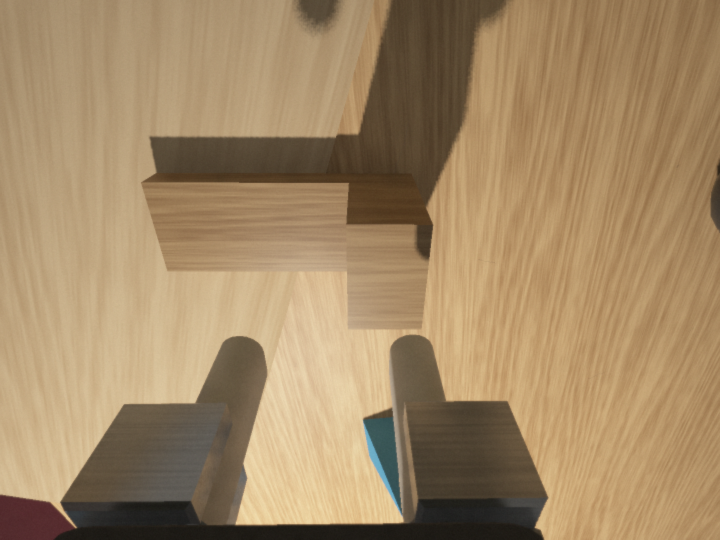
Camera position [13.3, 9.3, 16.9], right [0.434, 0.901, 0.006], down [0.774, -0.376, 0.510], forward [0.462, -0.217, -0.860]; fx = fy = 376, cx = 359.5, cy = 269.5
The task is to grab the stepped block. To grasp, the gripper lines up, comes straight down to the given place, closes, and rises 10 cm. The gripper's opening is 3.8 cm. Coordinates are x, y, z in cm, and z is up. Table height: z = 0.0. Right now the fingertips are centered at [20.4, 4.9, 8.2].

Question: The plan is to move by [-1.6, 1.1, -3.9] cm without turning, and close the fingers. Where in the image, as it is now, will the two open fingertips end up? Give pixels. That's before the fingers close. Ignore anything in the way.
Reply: [289, 246] and [391, 245]

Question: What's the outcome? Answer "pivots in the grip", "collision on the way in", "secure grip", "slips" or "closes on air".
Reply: collision on the way in

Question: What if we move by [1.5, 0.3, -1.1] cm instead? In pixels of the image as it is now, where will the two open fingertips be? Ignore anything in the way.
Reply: [302, 361] and [410, 360]

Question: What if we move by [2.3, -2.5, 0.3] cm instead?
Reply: [241, 431] and [350, 430]
